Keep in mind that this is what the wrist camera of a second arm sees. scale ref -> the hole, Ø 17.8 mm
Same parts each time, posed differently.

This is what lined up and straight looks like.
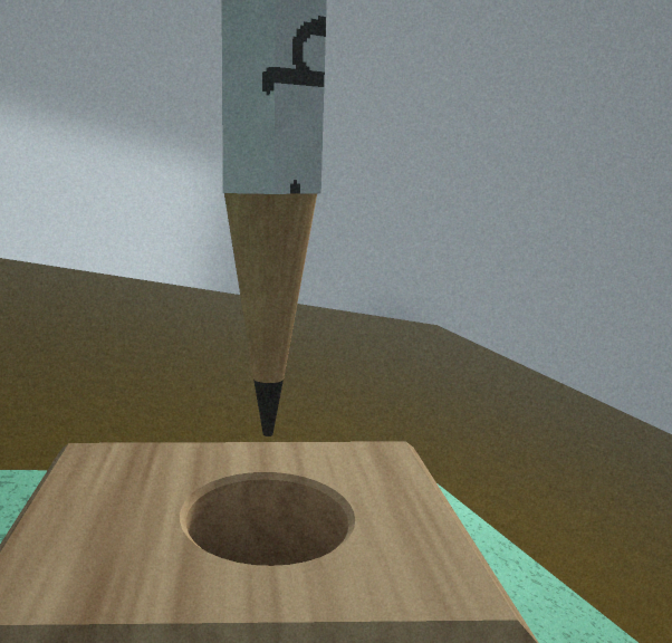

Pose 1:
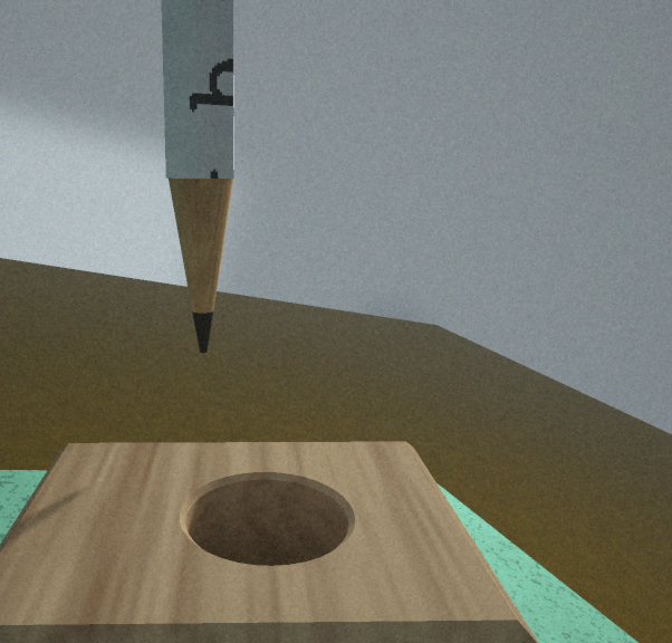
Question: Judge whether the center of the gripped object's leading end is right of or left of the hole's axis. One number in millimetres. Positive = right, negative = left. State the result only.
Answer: -8.0

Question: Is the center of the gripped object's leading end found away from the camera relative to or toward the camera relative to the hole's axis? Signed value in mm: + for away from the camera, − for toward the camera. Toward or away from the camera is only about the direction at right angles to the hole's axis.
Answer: 27.8

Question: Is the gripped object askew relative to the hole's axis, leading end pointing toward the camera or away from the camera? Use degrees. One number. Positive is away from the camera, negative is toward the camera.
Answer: 0.0
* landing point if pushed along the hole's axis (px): (204, 417)

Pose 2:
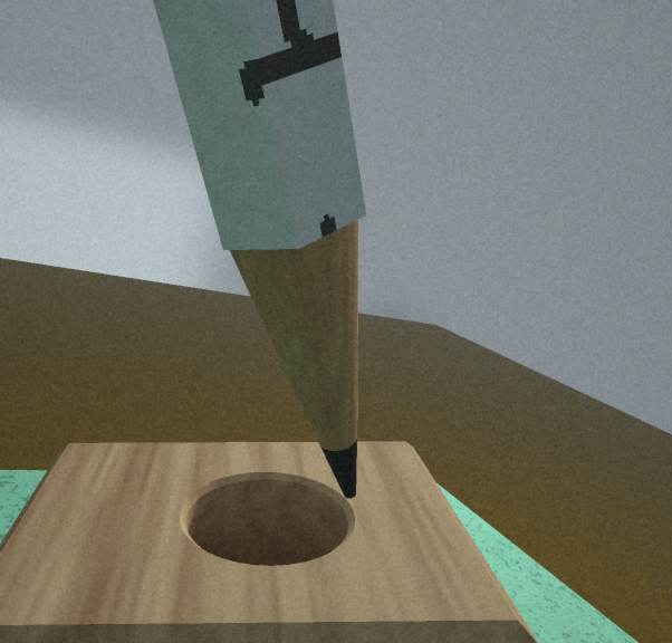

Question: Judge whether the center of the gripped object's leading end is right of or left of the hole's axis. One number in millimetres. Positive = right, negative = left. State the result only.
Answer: 7.9

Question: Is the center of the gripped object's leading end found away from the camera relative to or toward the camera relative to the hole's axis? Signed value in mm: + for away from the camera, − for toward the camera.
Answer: -12.8

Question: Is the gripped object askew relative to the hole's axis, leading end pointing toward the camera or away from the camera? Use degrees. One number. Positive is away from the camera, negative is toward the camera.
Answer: 17.0
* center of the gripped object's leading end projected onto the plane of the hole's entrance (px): (345, 593)

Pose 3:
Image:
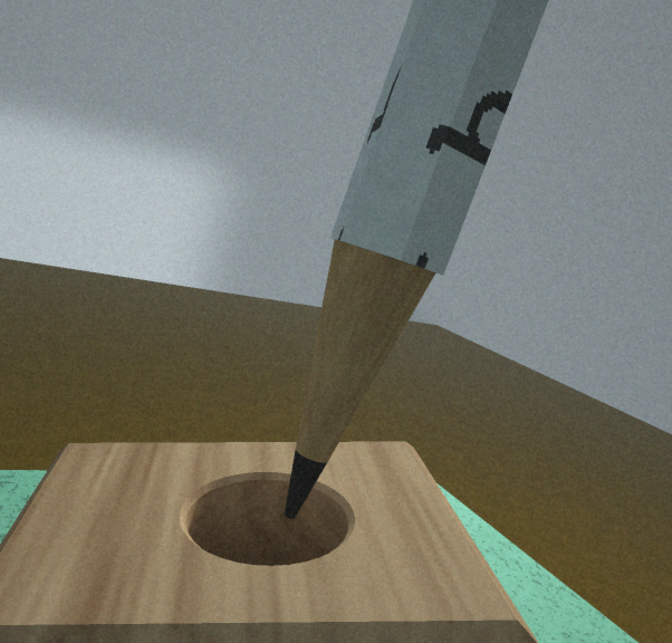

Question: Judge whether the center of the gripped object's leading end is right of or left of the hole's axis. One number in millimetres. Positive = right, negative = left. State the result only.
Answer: 2.3

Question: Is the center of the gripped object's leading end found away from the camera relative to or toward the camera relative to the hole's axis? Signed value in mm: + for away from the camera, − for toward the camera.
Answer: -9.7

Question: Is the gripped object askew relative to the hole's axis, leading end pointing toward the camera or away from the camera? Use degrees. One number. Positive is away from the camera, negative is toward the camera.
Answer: -5.2
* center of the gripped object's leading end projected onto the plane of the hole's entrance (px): (288, 567)
